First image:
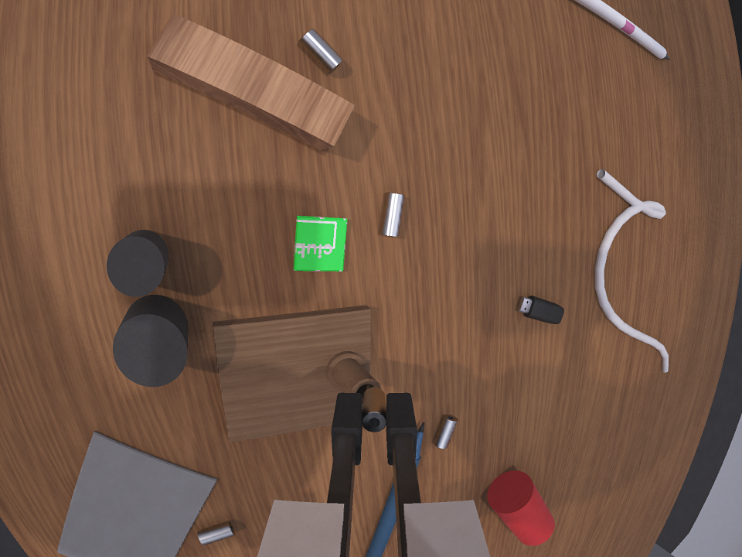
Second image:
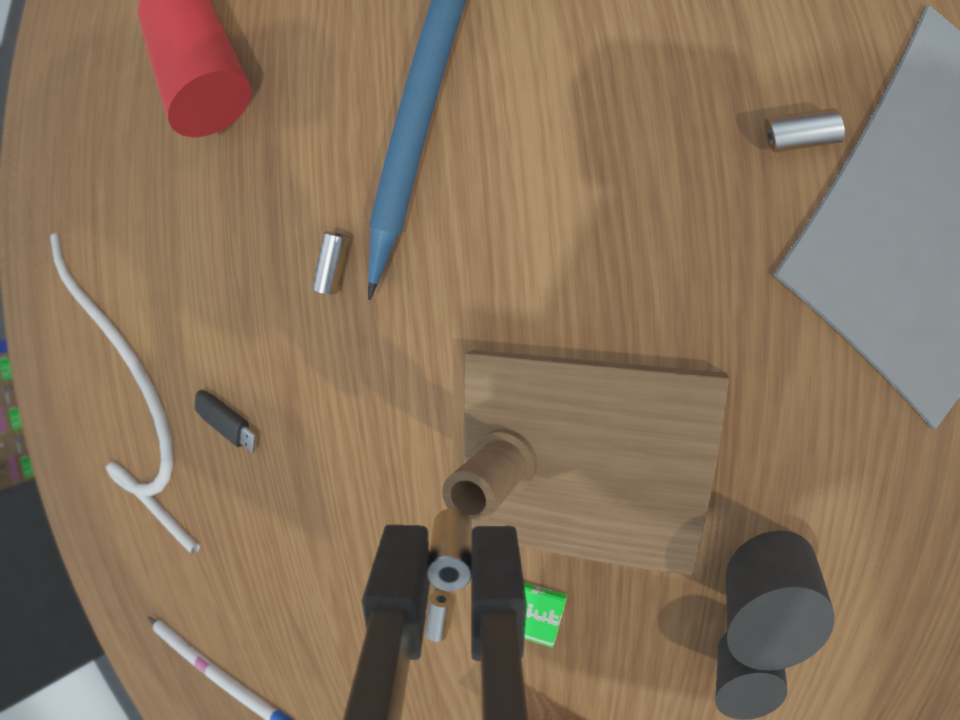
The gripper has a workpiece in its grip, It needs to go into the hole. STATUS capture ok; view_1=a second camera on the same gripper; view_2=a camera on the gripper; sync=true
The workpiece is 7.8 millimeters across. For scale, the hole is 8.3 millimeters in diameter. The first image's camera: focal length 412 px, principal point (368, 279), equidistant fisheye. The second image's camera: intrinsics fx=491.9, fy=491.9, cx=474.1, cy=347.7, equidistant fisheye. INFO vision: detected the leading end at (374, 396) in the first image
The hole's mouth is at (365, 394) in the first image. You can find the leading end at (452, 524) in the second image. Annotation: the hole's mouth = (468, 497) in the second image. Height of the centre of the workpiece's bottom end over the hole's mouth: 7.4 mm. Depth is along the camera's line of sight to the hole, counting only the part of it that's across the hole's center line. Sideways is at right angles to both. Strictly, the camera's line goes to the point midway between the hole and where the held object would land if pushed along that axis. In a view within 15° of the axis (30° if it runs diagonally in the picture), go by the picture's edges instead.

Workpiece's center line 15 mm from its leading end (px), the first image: (374, 419)
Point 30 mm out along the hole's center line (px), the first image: (404, 436)
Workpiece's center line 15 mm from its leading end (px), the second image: (449, 568)
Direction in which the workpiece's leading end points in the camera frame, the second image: [0.00, -0.19, 0.98]
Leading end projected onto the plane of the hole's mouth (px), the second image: (468, 508)
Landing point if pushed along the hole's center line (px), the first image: (365, 387)

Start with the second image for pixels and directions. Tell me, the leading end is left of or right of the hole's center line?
Right

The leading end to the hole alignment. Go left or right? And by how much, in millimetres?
Left, 1.6 mm

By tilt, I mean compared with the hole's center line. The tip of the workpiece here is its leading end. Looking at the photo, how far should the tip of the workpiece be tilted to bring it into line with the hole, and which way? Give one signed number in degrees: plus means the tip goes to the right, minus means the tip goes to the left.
19.3°

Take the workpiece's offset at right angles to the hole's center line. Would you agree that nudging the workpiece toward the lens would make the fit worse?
No

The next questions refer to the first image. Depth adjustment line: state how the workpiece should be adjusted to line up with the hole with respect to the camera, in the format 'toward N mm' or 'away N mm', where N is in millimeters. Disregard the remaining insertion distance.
away 2.2 mm

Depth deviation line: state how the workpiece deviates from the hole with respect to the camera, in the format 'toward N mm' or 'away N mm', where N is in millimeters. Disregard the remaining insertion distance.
toward 2.2 mm
